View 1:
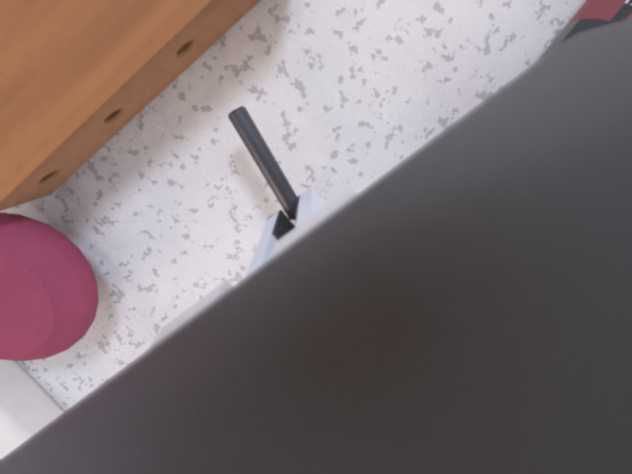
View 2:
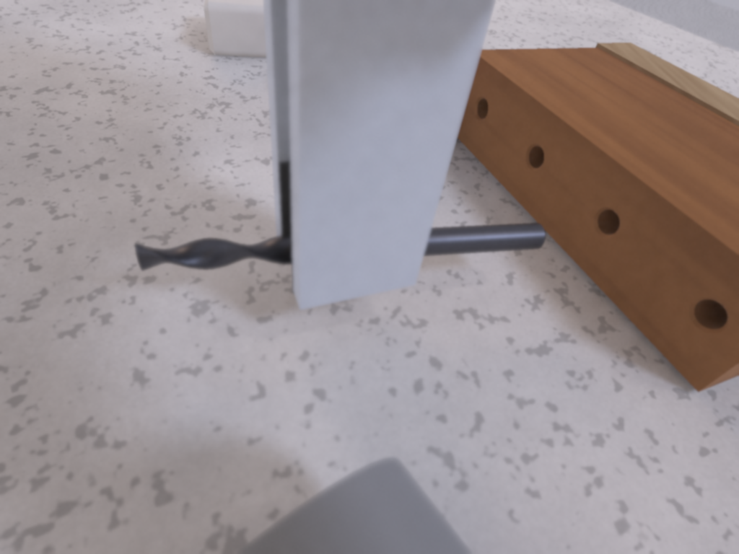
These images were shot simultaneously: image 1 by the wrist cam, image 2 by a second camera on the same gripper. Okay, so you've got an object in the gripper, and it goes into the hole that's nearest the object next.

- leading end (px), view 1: [235, 110]
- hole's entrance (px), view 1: [186, 48]
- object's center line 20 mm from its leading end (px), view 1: [275, 177]
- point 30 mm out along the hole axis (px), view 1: [265, 148]
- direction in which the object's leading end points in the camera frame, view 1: [-0.49, -0.83, -0.28]
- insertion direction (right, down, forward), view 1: [-0.61, -0.74, -0.27]
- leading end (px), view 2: [538, 235]
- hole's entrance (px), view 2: [606, 222]
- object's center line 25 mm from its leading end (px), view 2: [420, 242]
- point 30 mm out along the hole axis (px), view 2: [487, 246]
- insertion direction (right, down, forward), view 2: [0.93, -0.19, 0.33]
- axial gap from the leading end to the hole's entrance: 17.9 mm
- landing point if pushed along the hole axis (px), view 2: [606, 222]
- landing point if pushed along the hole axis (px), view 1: [186, 48]
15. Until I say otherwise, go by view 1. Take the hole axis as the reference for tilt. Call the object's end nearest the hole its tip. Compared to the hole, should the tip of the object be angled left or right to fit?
Left.
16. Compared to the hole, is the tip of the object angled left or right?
Right.
